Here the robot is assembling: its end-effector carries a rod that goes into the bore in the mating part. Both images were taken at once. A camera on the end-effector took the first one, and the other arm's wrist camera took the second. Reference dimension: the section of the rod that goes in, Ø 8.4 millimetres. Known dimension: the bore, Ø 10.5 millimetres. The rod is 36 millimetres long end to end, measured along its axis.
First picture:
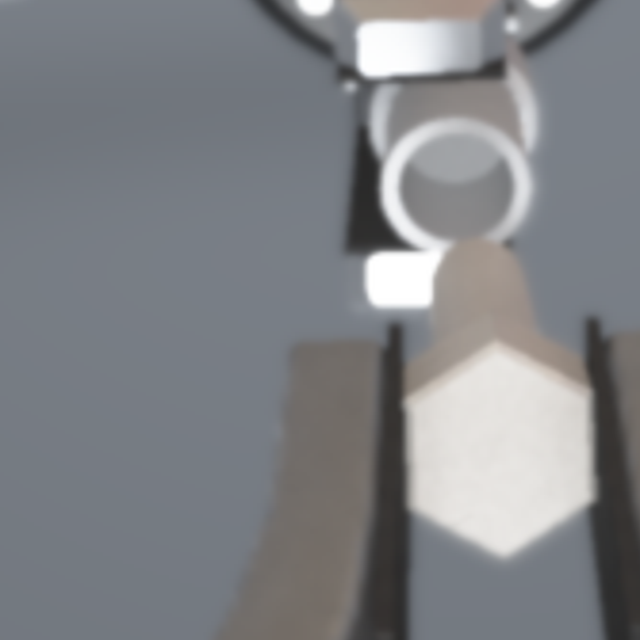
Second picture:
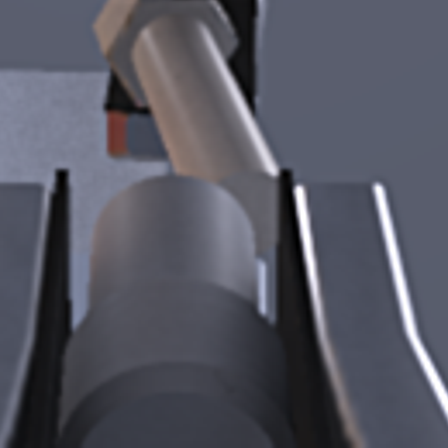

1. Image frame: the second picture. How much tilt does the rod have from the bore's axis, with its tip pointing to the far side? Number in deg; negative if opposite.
-1

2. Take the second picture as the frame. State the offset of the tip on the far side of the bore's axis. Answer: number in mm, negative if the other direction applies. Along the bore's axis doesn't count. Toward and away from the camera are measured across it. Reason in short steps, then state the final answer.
The second picture: tip at (245, 214), bore at (172, 246)
The first picture: tip at (477, 287), bore at (456, 187)
Let g be the gap along the axis, d the offset away from the second picture's camera, and s the offset to the right in the second picture
s ≈ 6.2 mm
In the second picture it looks 2.4 mm out along the axis: 0.59 g - 0.8 d + 0.03 s = 2.4
In the first picture it looks 1.5 mm across the axis (right is positive): 1.0 d - 0.06 s = 1.5
Solving: g = 6.3 mm, d = 1.9 mm
Answer: 1.9

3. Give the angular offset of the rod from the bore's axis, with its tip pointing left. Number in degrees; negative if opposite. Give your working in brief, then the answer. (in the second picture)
Tip at (245, 214)
30 mm back along its center line: (169, 44)
If it were straight, that would be at (229, 35)
The difference has a component of 59.7 px left
At about 9.63 px/mm, that's 59.7 / 9.63 = 6.2 mm
Its tail end leans asin(6.2 / 30) = 12° that way, so its tip points right
Answer: -12

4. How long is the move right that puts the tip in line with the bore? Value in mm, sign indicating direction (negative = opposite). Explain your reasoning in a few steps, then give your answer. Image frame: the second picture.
Tip at (245, 214), bore at (172, 246)
Gap along the axis ≈ 6.2 mm
Pushed straight in, it lands at (250, 262)
Its miss has a component of 76.6 px right
Scale that way ≈ 12.34 px/mm
Offset = 76.6 / 12.34 = 6.2 mm
Answer: -6.2
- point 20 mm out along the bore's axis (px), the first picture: (460, 301)
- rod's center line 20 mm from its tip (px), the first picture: (488, 367)
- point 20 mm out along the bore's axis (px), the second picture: (170, 109)
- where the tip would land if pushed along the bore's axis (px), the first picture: (475, 252)

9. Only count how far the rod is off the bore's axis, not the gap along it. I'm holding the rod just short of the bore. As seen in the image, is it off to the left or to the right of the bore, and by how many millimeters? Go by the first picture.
To the right, 1.4 mm

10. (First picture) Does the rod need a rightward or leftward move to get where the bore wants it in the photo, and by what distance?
Leftward, 1.4 mm

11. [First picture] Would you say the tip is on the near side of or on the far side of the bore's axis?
far side

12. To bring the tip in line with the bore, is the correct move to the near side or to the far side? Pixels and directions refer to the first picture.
near side
